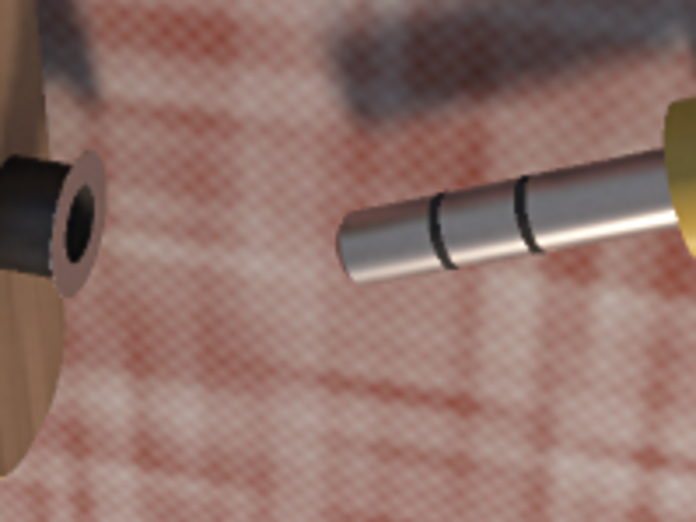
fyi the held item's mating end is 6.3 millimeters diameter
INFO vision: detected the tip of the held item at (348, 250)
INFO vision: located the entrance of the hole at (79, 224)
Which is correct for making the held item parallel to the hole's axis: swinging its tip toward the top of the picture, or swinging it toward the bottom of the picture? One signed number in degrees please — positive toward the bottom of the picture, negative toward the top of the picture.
-18
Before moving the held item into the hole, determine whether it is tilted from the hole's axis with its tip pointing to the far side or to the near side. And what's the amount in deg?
Far side, 17°
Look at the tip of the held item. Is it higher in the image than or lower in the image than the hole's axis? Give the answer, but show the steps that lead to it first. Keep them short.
Tip at (348, 250), hole at (79, 224)
Gap along the axis ≈ 23.0 mm
Pushed straight in, it lands at (90, 207)
Its miss has a component of 18.7 px toward the top of the picture
Scale that way ≈ 11.63 px/mm
Offset = 18.7 / 11.63 = 1.6 mm
Answer: Higher
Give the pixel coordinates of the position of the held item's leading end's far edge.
(359, 250)
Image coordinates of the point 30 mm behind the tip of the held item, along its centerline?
(693, 183)
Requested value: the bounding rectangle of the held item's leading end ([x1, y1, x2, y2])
[335, 224, 360, 276]
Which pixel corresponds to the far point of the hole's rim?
(92, 226)
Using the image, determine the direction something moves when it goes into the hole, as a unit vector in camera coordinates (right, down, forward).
[-0.96, -0.16, 0.25]
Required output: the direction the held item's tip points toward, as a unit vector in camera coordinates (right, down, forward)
[-0.86, 0.19, 0.48]
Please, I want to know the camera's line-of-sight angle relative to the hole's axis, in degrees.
71°
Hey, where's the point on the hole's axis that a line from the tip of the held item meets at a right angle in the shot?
(339, 268)
